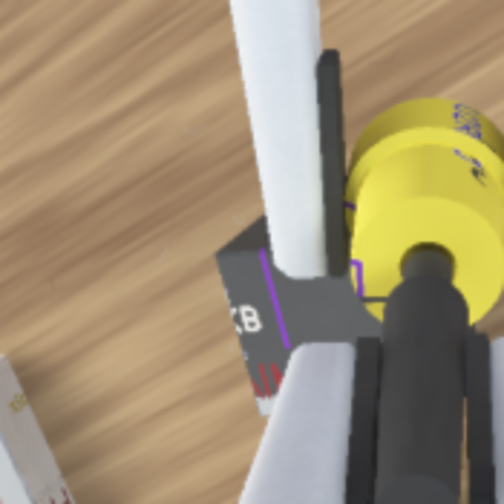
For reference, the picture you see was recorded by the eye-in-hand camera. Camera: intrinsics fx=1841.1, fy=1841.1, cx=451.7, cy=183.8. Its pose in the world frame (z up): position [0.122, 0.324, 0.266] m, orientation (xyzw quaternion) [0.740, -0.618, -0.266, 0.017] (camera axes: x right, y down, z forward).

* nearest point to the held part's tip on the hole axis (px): [427, 273]
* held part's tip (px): [427, 274]
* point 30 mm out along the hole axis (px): [421, 424]
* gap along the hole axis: 1.3 mm
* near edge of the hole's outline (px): [429, 241]
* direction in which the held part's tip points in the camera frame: [0.00, -0.27, 0.96]
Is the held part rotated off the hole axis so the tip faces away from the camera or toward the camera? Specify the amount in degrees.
away, 9°
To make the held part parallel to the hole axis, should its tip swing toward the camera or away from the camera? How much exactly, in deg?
toward, 9°
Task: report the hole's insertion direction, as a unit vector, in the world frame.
[0.00, 0.37, -0.93]
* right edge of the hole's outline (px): [457, 268]
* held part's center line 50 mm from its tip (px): [418, 485]
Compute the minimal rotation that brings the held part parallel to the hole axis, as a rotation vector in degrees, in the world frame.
[1, -8, -3]
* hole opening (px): [428, 267]
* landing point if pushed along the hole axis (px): [428, 269]
